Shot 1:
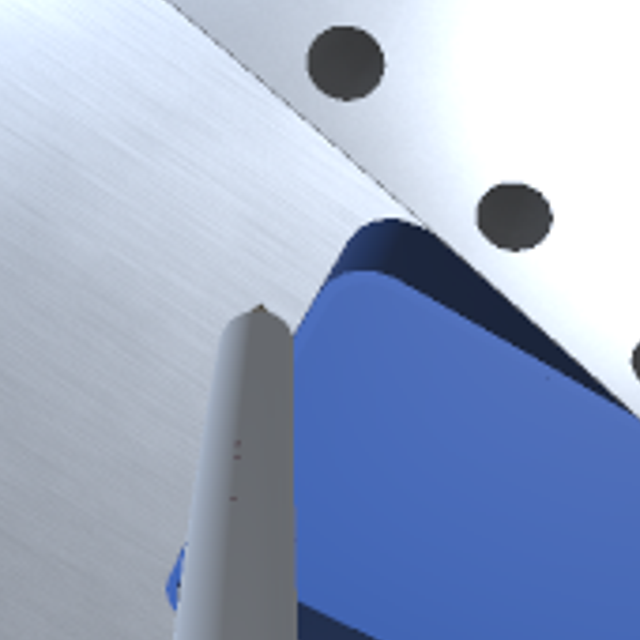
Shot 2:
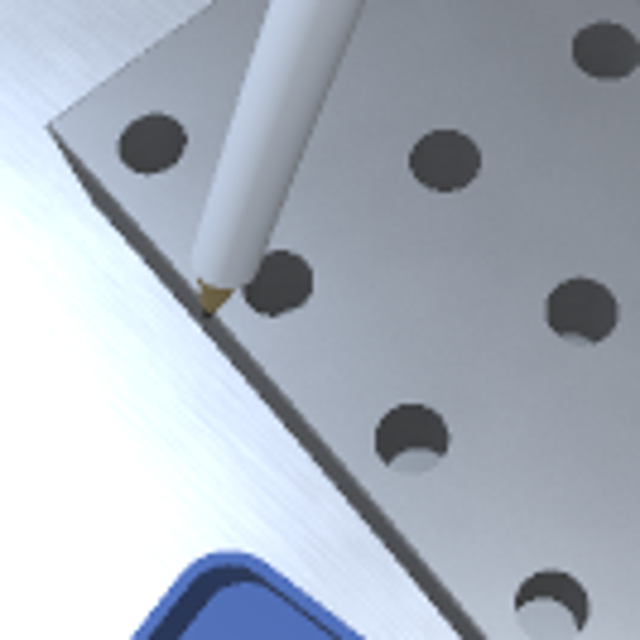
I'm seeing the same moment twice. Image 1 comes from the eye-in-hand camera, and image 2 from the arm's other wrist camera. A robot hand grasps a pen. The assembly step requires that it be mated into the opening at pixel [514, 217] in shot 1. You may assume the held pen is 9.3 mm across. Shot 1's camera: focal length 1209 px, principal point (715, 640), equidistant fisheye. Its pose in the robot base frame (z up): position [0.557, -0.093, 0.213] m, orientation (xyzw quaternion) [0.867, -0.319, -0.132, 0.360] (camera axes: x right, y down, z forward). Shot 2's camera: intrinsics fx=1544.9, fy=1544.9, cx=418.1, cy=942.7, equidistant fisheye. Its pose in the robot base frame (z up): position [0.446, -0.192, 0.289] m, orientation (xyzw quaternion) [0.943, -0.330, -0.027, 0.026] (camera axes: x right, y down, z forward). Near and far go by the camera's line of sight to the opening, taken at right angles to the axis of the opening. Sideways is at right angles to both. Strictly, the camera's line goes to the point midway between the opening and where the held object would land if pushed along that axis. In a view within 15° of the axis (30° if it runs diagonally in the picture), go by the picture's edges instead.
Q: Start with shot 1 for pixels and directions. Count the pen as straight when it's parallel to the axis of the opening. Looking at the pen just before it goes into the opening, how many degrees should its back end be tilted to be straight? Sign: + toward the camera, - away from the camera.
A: -18.3°
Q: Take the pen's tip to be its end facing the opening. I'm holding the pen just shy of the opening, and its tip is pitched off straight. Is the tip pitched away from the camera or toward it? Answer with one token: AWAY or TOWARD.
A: AWAY
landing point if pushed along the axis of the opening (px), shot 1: (337, 183)
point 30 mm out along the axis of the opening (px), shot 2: (403, 387)
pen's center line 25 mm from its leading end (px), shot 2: (236, 227)
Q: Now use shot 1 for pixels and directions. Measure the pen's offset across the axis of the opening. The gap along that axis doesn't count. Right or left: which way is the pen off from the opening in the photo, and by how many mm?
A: Left, 28 mm
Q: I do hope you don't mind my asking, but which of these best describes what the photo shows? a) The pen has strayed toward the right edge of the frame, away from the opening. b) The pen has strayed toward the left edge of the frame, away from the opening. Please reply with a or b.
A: b
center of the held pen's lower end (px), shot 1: (260, 307)
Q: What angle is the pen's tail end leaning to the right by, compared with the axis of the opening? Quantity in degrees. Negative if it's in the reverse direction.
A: 9.9
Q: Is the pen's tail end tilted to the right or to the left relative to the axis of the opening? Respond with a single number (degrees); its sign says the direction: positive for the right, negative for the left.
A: 9.9
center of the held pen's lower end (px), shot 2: (206, 317)
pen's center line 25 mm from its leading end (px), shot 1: (254, 371)
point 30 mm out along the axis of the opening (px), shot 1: (484, 309)
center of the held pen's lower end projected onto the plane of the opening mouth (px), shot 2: (245, 394)
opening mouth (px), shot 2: (411, 438)
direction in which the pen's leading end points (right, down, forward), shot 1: [-0.31, -0.54, 0.79]
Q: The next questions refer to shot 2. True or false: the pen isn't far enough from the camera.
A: False
